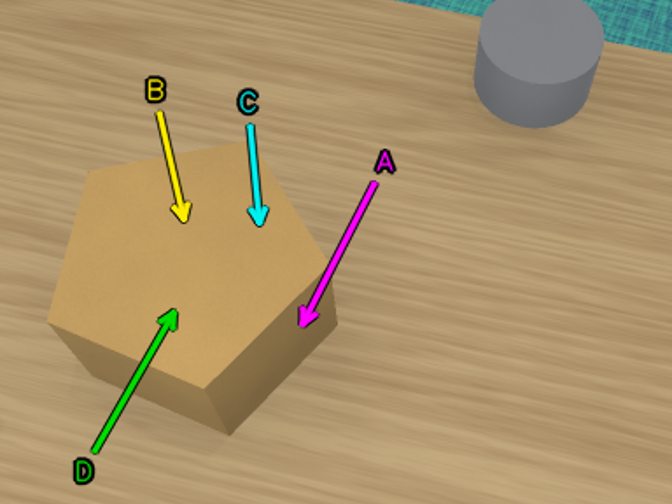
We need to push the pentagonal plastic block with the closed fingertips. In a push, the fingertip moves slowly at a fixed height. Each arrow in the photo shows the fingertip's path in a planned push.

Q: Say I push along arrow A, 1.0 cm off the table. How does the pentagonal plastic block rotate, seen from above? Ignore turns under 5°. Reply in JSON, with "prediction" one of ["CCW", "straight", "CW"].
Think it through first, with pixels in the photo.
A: The push goes from (374, 183) to (302, 323).
In the photo, it goes mostly down.
The center of mass is at (198, 285). Projected to the push's height, it's at (205, 301).
The push's line passes right of the center of mass.
Pushing down, right of the center of mass, turns it clockwise.
Answer: {"prediction": "CW"}
